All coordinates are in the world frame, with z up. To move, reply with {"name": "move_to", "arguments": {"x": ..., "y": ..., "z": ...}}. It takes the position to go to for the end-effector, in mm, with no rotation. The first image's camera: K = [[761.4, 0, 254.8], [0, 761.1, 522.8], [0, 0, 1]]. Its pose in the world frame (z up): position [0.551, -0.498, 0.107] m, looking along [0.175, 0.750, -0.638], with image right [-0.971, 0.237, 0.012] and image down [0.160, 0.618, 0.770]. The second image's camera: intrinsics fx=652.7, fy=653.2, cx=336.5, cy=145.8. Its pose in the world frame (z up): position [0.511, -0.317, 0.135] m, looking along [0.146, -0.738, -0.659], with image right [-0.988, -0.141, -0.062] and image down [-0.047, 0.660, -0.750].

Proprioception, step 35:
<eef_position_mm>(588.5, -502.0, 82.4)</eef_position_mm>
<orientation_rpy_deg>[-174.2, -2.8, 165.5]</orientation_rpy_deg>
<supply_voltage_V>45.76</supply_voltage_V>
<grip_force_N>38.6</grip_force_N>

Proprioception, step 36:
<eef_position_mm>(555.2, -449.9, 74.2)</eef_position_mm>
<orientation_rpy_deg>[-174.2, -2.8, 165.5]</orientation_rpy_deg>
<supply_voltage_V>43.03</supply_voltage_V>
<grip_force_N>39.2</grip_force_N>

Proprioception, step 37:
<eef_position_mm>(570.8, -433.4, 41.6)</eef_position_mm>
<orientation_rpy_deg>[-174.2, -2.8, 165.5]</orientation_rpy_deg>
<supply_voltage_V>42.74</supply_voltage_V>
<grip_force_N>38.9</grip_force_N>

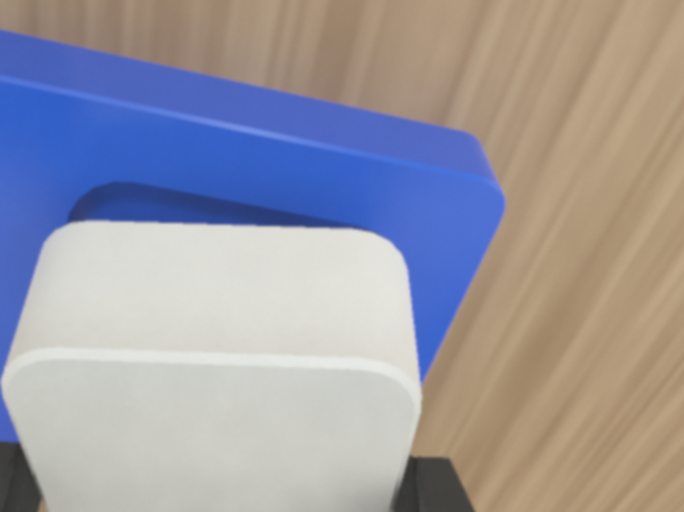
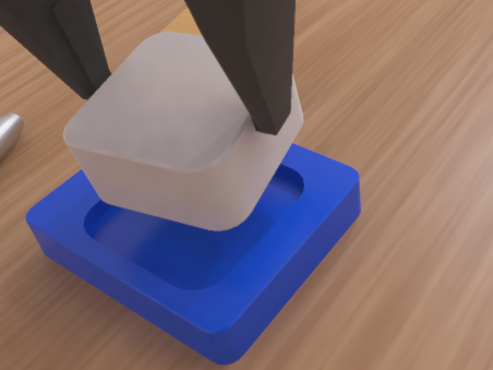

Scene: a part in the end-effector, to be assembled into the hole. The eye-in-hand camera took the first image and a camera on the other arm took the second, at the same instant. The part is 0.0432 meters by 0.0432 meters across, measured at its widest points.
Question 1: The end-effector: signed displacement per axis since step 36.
(15.6, 16.5, -32.6)

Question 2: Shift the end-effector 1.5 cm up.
{"name": "move_to", "arguments": {"x": 570.8, "y": -433.4, "z": 56.6}}

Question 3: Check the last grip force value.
38.9 N

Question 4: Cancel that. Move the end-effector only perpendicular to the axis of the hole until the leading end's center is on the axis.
{"name": "move_to", "arguments": {"x": 573.7, "y": -427.6, "z": 41.6}}
